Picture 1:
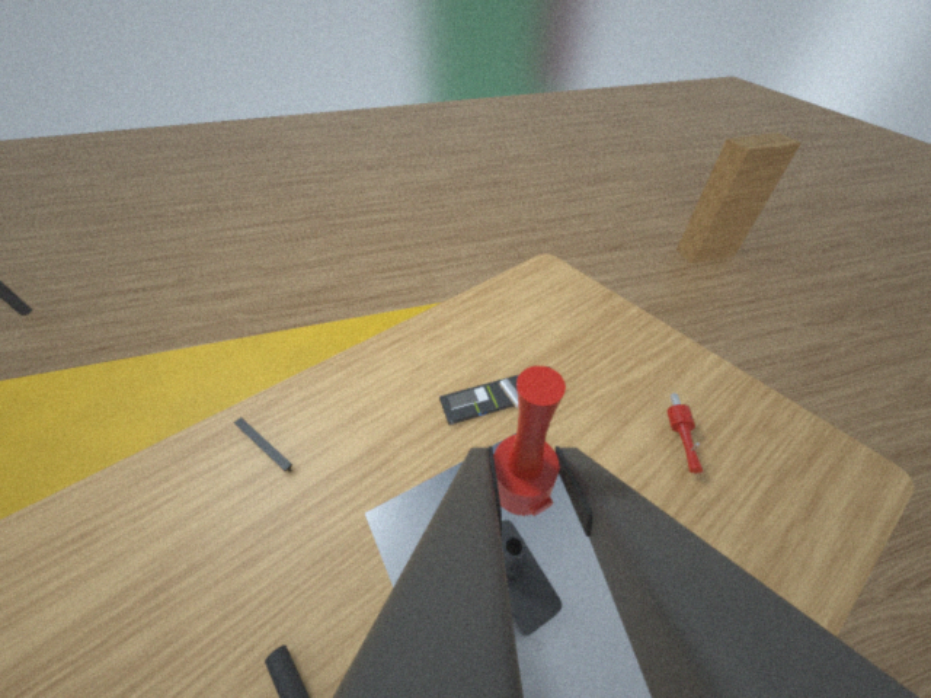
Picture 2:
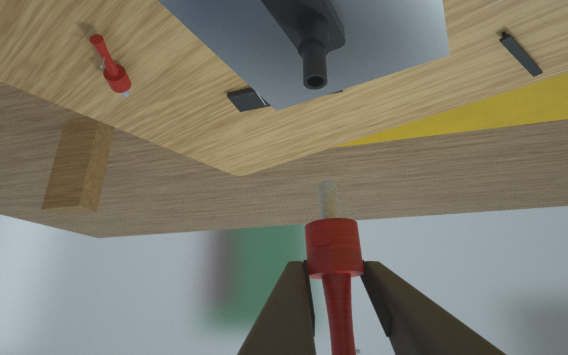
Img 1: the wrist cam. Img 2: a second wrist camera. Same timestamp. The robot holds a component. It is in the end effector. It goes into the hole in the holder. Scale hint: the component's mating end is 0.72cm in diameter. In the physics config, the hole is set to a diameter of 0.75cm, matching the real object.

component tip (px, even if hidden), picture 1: [518, 502]
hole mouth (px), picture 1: [514, 546]
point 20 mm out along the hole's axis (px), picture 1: [518, 531]
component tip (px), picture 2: [326, 183]
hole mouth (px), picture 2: [315, 82]
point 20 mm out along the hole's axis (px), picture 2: [317, 121]
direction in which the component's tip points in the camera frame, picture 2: [-0.04, -0.91, 0.42]
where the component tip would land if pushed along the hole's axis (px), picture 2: [320, 84]
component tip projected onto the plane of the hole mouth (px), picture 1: [508, 542]

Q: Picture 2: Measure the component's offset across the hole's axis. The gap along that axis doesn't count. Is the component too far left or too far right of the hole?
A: right

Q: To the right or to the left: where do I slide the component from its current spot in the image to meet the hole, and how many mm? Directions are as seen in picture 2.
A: To the left, 2.3 mm

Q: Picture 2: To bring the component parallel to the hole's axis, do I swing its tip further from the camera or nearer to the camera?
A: nearer

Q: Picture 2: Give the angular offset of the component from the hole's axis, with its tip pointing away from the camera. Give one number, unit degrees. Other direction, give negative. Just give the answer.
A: 3.0

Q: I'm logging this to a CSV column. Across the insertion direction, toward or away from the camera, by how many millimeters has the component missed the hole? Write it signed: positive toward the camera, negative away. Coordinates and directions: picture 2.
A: -1.9

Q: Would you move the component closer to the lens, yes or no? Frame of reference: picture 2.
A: Yes

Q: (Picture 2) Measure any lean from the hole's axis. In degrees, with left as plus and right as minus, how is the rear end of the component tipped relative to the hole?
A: -2.2°

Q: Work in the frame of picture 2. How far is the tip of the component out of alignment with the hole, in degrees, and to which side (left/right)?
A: 2.2 degrees, left

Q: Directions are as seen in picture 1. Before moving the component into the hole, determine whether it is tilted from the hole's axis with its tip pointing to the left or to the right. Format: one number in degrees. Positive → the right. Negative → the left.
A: 0.6
